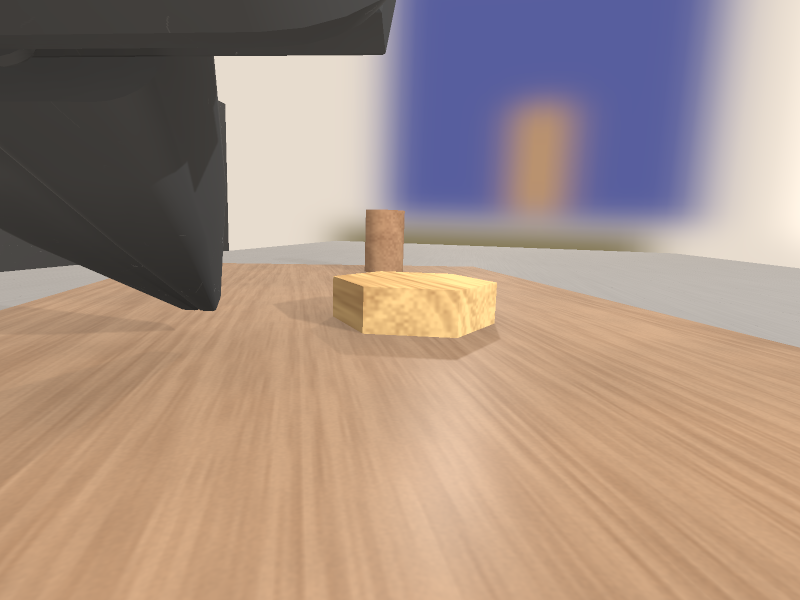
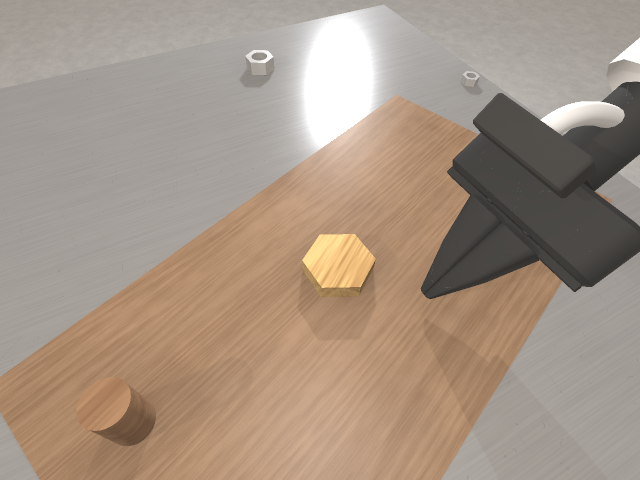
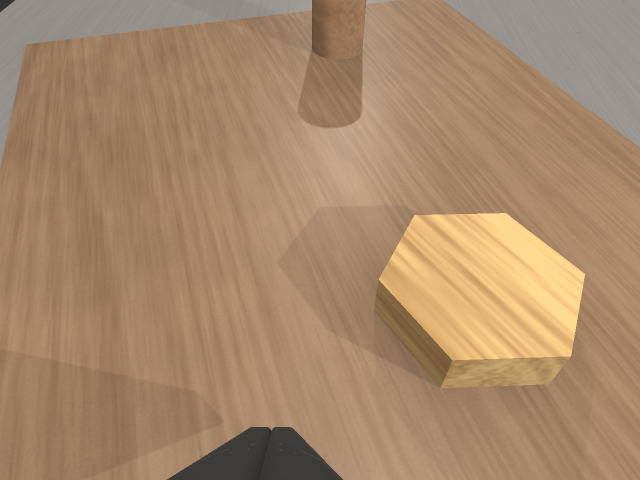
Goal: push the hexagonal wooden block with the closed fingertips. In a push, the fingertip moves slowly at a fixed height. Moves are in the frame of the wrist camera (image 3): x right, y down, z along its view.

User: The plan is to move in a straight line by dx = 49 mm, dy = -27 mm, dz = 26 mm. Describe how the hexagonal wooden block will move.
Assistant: It slides along with almost no turn.
